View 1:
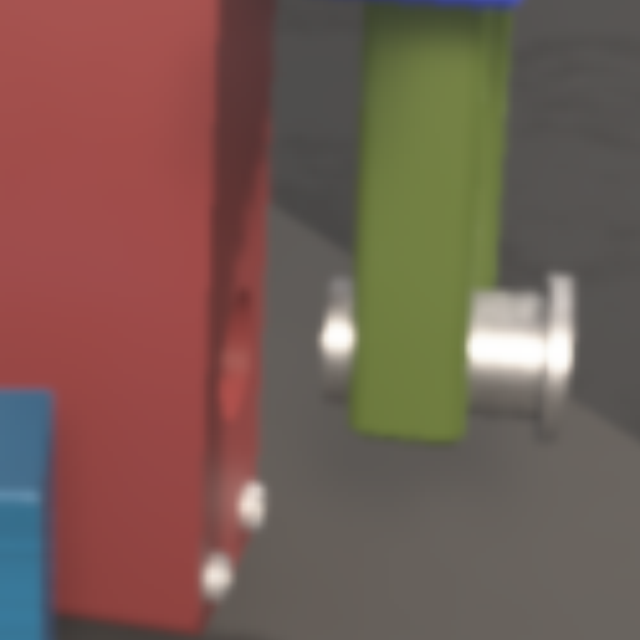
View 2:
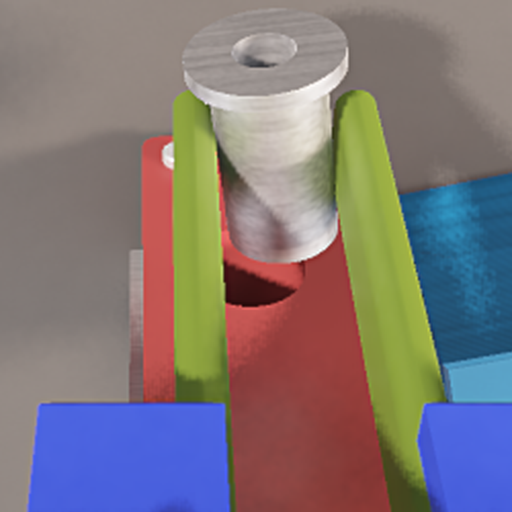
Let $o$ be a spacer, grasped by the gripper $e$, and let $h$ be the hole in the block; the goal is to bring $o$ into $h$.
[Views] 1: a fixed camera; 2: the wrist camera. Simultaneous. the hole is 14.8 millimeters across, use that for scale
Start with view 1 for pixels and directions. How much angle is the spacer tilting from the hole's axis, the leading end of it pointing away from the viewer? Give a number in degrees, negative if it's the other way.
-8
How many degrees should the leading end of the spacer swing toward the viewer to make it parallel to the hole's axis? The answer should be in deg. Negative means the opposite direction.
-8
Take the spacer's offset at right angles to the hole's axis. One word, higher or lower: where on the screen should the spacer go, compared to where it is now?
lower
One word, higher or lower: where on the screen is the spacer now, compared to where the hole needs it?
higher
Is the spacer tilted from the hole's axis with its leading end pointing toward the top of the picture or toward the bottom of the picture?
Down
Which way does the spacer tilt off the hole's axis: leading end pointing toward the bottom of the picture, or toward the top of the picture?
Down
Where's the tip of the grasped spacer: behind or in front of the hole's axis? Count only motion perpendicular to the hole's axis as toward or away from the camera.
In front
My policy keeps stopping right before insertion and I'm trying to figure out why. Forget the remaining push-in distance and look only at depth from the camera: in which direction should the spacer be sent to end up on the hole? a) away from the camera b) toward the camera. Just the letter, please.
a
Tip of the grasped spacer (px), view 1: (327, 340)
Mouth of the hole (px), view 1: (236, 354)
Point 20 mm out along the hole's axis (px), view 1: (418, 377)
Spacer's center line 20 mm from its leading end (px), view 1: (516, 356)
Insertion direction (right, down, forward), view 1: [-0.97, -0.12, 0.21]
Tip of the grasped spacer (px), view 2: (282, 226)
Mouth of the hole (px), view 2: (247, 266)
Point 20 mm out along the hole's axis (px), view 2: (254, 139)
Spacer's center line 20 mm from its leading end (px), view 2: (268, 86)
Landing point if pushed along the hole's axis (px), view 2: (277, 290)
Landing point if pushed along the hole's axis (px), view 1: (231, 328)
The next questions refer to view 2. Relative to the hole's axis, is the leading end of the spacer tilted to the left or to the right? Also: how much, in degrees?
Right, 8°
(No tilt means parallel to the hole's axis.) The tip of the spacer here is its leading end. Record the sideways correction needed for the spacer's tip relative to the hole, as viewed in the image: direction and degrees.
Left, 8°
